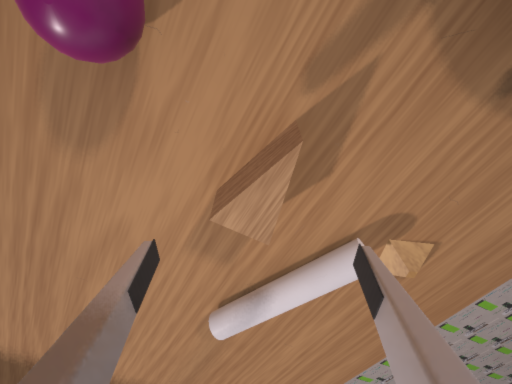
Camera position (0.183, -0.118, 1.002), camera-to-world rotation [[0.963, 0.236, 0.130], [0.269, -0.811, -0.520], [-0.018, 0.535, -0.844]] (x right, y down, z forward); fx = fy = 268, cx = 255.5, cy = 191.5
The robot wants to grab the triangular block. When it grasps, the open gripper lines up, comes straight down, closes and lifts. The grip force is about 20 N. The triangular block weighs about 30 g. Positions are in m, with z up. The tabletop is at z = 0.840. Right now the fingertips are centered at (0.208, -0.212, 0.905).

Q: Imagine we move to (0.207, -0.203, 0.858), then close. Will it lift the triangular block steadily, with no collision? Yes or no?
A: Yes

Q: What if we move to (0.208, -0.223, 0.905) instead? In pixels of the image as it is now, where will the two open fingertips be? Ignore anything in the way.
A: (156, 264) and (345, 269)

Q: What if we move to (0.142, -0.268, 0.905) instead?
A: (34, 293) and (205, 297)
